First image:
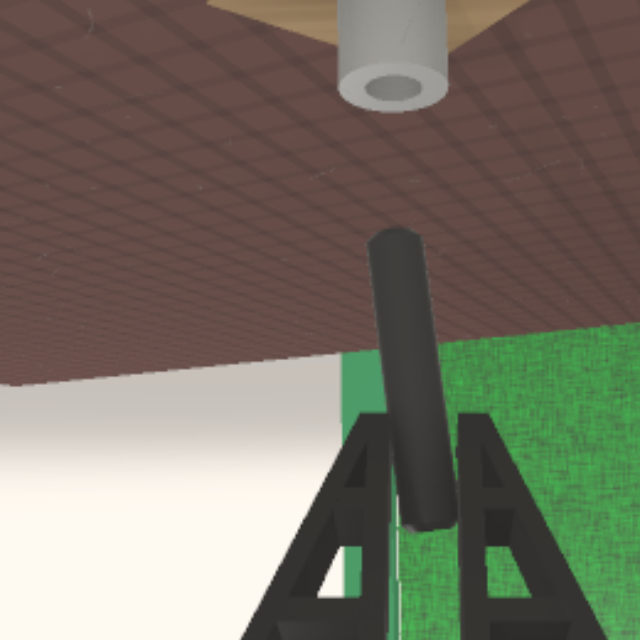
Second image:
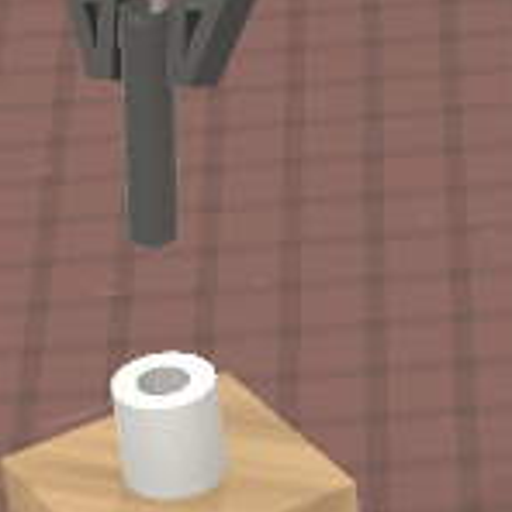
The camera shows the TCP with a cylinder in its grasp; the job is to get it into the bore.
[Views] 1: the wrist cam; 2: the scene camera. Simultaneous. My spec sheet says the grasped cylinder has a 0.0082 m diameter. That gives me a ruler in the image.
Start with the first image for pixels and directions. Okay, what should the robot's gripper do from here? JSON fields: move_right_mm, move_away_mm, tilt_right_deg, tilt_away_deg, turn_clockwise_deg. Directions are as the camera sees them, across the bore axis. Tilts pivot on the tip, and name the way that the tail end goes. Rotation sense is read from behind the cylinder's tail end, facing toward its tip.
{"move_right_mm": 0.5, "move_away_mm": 3.8, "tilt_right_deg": -6, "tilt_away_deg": 0, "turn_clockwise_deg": 0}
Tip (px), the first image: (393, 233)
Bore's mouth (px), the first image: (393, 88)
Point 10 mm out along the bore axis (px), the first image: (395, 151)
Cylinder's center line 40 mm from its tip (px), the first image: (430, 515)
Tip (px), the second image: (153, 239)
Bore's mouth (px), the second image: (163, 380)
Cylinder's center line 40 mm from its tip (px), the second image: (146, 17)
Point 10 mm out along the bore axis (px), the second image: (155, 327)
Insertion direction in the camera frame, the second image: [0.09, 0.84, 0.54]
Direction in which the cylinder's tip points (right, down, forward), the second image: [-0.01, 0.82, 0.57]
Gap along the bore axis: 24 mm
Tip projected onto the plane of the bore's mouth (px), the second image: (170, 367)
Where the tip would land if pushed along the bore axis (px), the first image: (389, 76)
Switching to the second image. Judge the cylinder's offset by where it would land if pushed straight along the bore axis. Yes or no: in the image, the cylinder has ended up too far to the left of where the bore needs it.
No
